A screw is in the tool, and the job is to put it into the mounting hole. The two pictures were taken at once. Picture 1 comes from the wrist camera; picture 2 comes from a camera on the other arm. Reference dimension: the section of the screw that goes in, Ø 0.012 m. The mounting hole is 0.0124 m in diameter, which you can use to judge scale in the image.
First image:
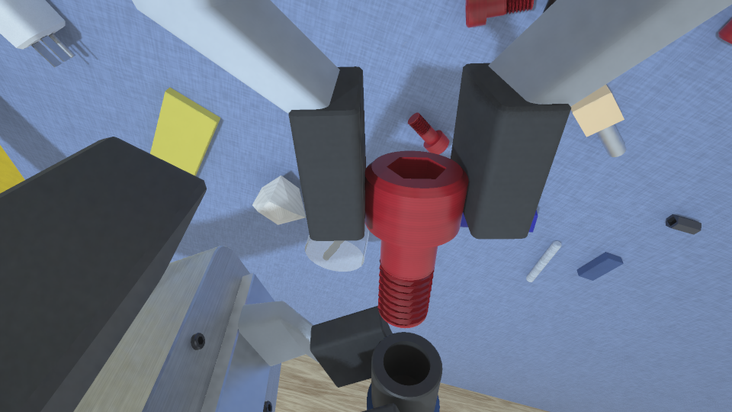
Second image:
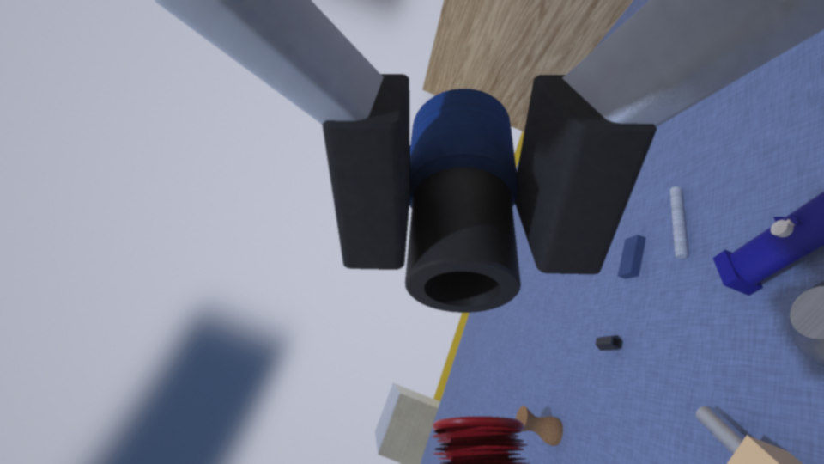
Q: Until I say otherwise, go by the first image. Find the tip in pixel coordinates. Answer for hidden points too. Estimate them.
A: [402, 308]
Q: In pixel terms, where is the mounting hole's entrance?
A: [406, 362]
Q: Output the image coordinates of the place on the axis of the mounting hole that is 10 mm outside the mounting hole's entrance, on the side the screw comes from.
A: [408, 339]
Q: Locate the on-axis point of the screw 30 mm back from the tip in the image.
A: [413, 198]
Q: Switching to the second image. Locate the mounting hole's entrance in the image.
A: [461, 290]
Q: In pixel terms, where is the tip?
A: [477, 422]
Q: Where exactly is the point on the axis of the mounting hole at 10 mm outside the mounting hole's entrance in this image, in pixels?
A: [462, 351]
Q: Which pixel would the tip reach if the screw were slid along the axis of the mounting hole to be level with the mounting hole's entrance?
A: [473, 285]
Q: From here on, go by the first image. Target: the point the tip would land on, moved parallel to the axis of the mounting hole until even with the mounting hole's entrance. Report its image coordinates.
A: [399, 356]
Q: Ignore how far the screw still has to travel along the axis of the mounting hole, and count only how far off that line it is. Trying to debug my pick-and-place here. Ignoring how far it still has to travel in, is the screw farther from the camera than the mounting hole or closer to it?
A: Farther
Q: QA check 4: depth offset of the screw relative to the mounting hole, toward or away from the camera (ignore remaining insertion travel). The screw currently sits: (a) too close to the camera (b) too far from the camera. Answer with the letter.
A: b
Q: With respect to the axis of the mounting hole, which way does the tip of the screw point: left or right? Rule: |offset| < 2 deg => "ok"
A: ok
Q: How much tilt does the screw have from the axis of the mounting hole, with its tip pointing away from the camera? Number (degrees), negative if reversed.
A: -4
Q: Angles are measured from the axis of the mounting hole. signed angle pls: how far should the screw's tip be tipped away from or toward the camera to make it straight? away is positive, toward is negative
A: +4°
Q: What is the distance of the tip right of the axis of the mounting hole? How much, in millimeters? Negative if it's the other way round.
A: -2
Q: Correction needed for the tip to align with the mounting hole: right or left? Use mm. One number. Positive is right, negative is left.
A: 2
